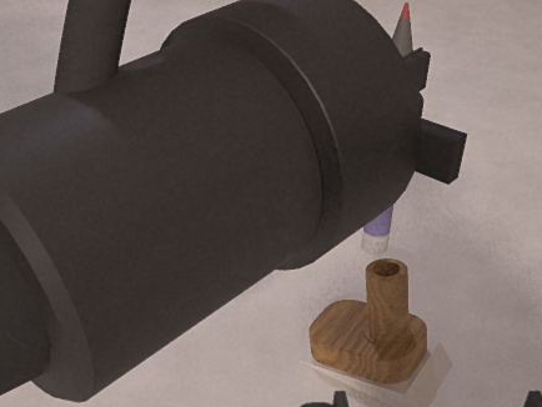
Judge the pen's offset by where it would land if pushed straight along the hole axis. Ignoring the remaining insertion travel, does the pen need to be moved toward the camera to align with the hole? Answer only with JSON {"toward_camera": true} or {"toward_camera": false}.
{"toward_camera": true}

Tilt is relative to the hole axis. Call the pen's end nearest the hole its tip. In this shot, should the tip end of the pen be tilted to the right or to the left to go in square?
It should be tilted to the right.

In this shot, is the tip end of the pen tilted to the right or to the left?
It's tilted to the left.

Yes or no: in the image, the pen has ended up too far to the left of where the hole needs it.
Yes

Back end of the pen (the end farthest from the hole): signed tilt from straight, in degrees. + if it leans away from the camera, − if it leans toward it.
-7°

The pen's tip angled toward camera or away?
away

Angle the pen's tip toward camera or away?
toward
